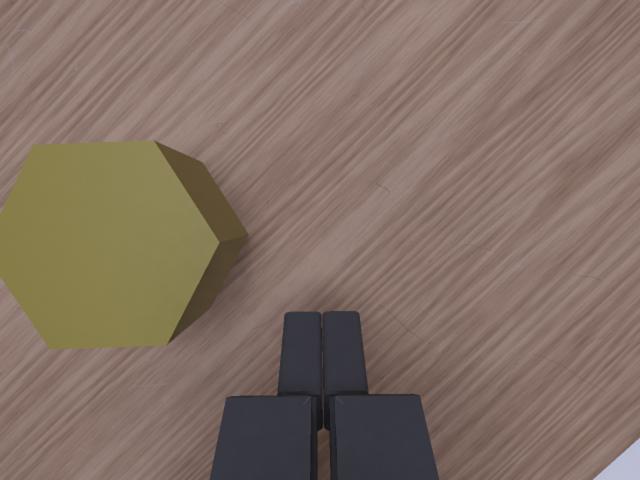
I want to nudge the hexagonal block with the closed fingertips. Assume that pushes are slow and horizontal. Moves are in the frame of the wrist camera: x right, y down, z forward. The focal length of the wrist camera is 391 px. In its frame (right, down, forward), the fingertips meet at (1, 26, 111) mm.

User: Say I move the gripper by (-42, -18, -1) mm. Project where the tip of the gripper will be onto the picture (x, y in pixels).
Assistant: (173, 266)

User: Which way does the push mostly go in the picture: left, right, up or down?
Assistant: left

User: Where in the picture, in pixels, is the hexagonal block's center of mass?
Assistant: (138, 241)

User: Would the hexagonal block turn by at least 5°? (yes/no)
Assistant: no

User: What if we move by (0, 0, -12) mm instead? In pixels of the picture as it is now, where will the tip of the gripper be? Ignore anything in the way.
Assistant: (322, 342)

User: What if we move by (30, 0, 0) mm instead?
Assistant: (426, 330)

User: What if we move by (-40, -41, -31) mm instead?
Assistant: (125, 167)
